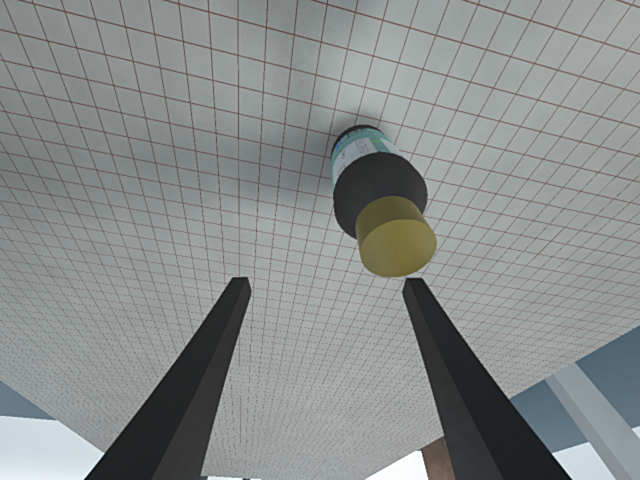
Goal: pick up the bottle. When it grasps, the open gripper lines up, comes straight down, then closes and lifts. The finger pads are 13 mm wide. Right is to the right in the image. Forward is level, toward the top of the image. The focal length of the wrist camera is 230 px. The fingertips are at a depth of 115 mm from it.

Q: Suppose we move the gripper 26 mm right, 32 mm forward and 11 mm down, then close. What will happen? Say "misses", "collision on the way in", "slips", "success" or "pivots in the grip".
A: success

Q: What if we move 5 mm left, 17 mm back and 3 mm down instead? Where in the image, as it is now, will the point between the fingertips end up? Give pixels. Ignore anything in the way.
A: (316, 301)

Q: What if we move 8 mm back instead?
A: (326, 295)
